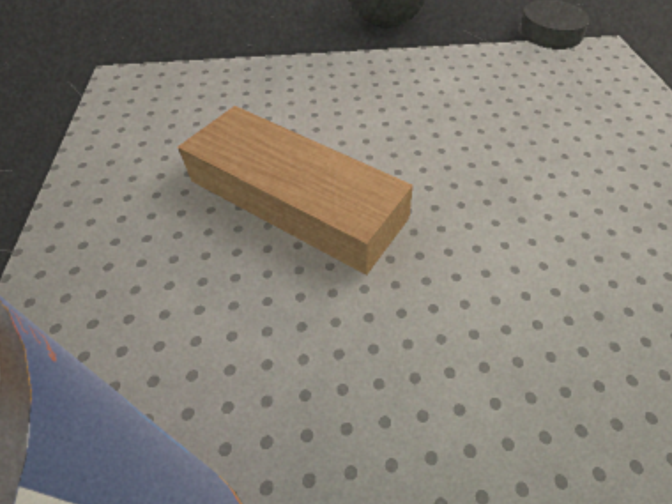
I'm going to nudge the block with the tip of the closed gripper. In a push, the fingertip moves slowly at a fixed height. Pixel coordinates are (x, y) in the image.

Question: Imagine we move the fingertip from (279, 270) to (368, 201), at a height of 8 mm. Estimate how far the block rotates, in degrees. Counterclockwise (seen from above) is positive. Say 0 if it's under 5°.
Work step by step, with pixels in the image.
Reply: In the image, it goes mostly right.
The center of mass is at (295, 183).
The push's line passes below the center of mass.
Pushing right, below the center of mass, turns it counterclockwise.
Answer: 35
